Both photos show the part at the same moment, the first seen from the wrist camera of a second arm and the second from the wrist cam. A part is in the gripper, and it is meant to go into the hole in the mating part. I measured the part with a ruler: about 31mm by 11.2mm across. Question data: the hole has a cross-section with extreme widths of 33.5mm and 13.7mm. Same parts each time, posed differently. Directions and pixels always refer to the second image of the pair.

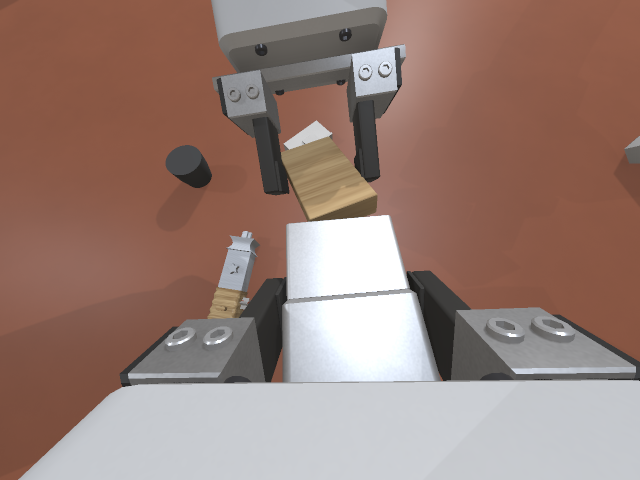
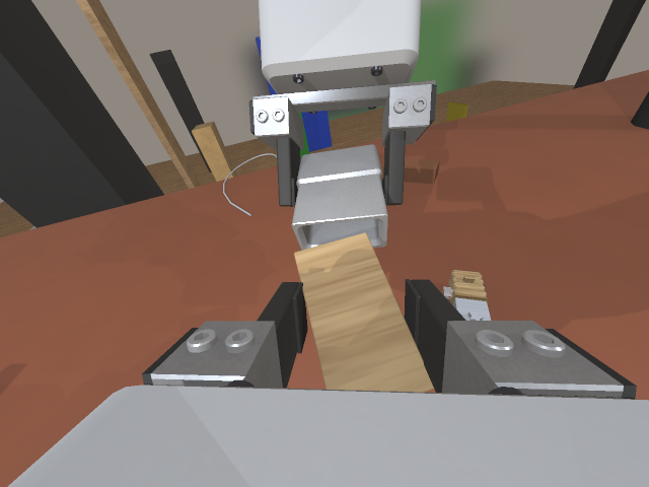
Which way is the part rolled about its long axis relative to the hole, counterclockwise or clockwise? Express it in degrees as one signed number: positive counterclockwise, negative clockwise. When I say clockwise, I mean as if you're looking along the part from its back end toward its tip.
-5
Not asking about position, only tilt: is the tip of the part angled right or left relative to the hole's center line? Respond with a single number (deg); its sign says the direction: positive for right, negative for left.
-17
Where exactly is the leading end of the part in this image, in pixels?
(331, 248)
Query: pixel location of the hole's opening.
(340, 236)
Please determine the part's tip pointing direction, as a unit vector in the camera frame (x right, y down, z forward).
[-0.27, -0.83, 0.50]

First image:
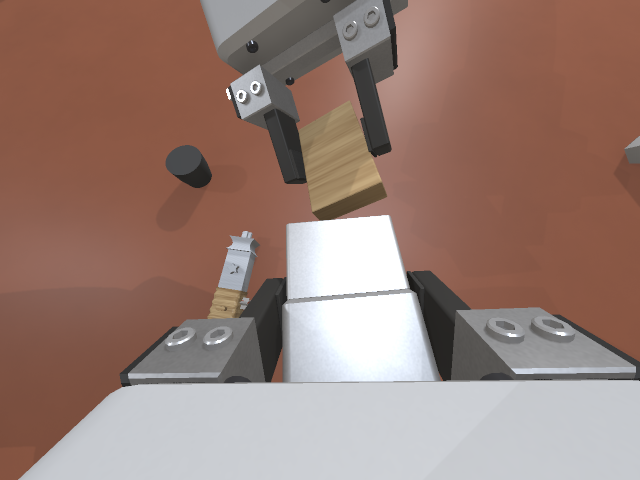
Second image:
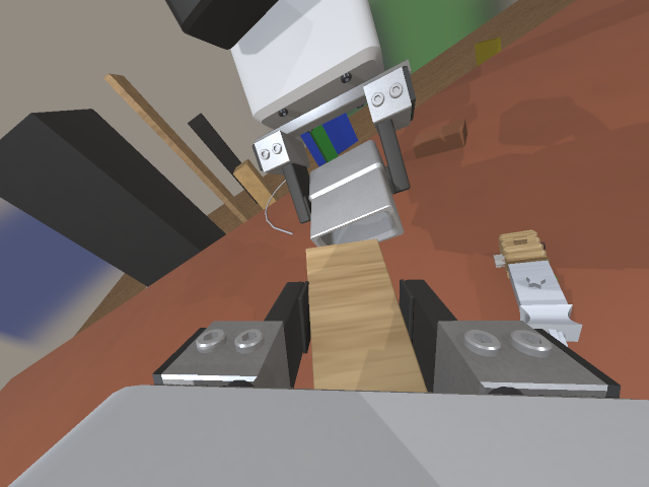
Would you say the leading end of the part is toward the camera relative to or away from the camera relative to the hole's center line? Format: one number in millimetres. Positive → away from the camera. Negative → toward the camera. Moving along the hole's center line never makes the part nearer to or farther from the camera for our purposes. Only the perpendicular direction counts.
-2.3
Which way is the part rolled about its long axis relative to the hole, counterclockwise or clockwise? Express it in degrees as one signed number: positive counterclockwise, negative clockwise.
-25
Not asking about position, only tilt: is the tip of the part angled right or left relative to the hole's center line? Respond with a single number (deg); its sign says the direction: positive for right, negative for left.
-5
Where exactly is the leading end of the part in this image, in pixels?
(341, 251)
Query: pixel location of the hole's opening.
(356, 236)
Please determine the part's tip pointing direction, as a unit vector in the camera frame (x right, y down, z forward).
[-0.10, -0.76, 0.65]

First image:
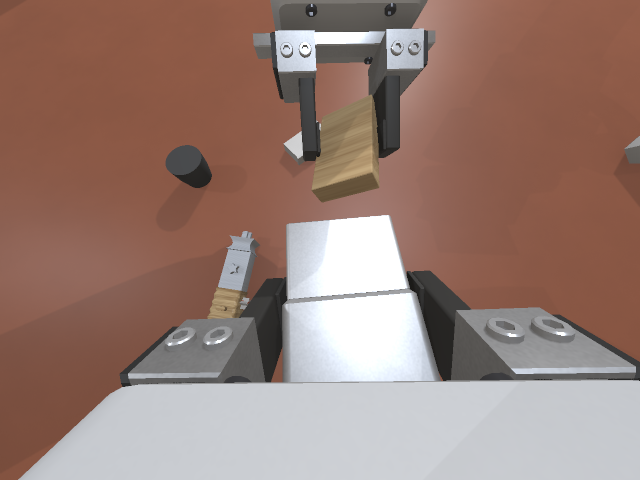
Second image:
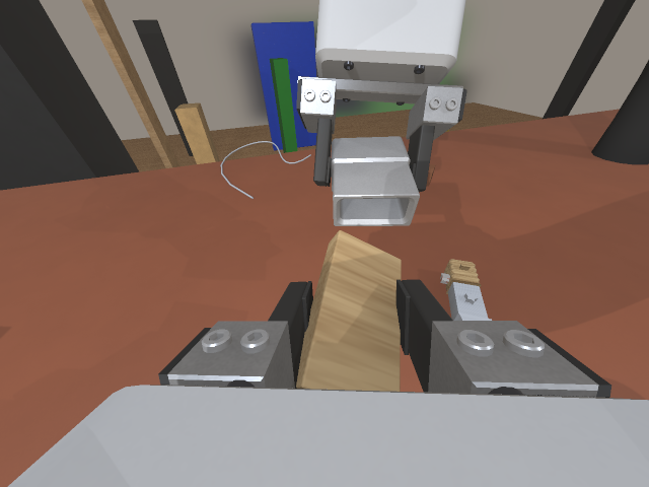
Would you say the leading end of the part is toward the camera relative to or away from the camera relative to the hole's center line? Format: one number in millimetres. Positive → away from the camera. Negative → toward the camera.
0.5
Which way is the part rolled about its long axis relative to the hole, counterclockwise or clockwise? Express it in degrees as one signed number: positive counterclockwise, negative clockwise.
-27
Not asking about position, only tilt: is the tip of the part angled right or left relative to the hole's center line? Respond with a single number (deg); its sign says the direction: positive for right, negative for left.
10
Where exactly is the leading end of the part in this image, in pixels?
(364, 251)
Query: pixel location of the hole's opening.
(373, 212)
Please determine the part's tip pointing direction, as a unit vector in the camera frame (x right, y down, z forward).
[0.22, -0.75, 0.62]
